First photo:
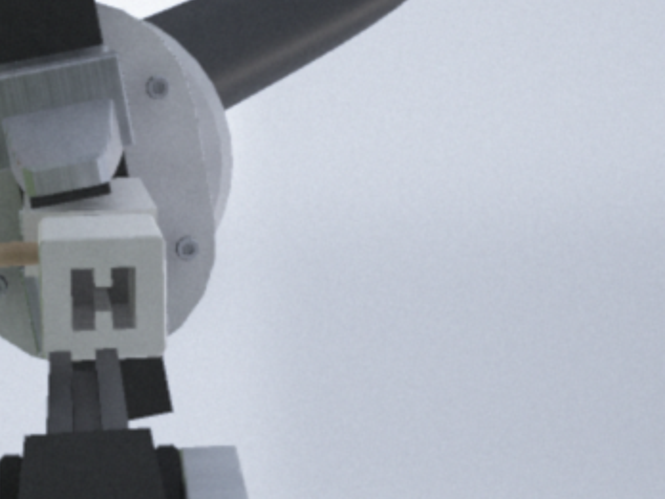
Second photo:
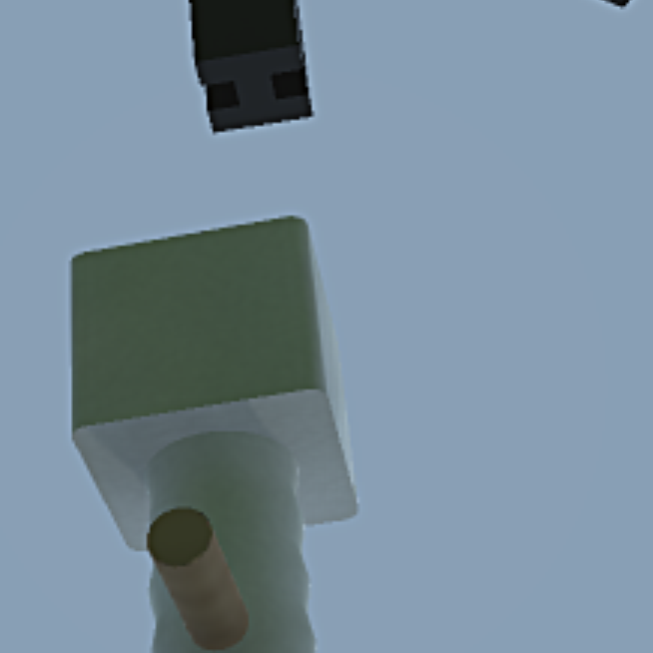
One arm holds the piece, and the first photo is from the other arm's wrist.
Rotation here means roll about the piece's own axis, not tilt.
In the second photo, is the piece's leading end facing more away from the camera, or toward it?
away
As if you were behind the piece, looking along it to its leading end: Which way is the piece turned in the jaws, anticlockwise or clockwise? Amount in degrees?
anticlockwise, 10 degrees
